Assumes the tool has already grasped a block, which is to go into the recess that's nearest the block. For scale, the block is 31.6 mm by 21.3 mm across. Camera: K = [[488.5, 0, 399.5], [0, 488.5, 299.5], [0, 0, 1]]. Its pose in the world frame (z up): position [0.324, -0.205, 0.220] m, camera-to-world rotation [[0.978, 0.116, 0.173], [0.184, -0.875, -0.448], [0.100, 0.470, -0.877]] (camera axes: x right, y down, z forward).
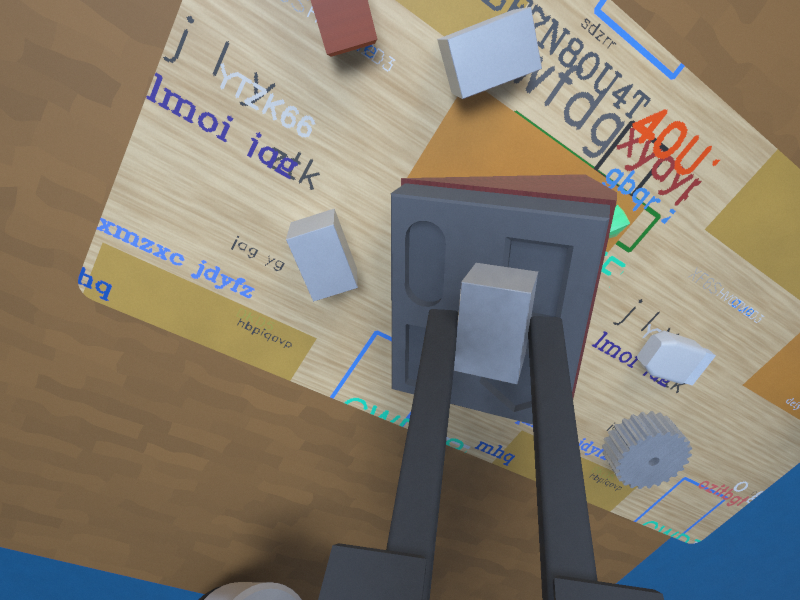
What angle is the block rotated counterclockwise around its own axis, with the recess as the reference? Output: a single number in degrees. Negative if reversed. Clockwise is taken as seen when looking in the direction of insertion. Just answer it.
0

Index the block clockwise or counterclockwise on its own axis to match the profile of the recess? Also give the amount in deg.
0°

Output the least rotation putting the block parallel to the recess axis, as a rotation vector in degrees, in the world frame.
[6, 0, 3]

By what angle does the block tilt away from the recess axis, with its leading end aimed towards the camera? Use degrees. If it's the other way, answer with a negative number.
-7

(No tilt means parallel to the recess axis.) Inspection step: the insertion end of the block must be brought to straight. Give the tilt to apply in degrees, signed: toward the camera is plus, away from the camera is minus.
7°

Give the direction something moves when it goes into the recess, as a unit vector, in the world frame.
[0.45, 0.08, -0.89]

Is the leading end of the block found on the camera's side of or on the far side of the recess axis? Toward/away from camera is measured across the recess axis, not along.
Camera's side

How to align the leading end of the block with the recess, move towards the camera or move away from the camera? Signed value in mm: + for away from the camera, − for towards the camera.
2.1

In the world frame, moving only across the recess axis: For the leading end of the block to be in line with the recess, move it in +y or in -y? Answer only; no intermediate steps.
-y
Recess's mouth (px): (532, 283)
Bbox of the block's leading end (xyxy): [467, 262, 538, 354]
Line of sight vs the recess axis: 26°
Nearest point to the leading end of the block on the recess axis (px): (519, 321)
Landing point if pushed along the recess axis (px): (516, 272)
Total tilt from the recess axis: 7°
